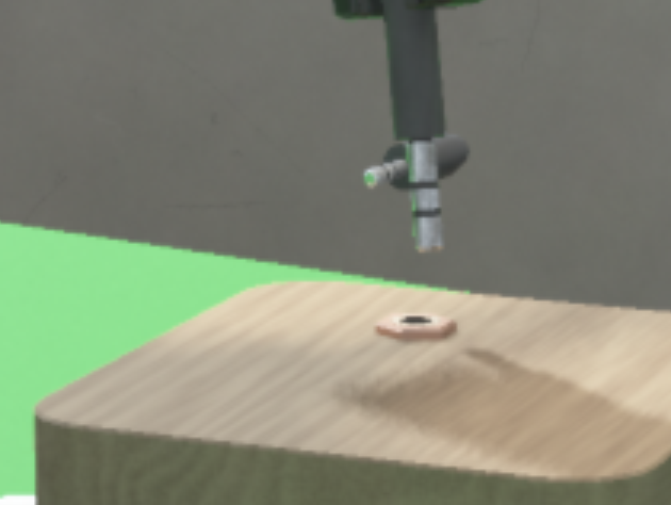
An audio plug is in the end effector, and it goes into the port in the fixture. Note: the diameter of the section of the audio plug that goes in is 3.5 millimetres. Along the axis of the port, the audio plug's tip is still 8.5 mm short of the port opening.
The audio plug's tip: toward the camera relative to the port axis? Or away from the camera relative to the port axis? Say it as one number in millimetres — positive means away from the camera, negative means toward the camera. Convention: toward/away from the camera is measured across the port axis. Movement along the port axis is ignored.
+1.3
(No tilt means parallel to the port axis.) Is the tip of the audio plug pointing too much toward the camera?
Yes
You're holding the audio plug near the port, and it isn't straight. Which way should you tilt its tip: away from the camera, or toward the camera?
away
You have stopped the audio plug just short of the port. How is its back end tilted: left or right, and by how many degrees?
Left, 5°
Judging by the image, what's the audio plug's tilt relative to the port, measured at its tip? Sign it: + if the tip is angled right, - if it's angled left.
5°
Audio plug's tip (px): [429, 251]
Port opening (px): [415, 320]
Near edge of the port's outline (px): [415, 324]
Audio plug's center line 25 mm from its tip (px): [412, 49]
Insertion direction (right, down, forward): [0.00, 0.98, 0.21]
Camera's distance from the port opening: 46.2 cm
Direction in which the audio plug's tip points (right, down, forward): [0.08, 1.00, -0.01]
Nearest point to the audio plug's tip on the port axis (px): [416, 253]
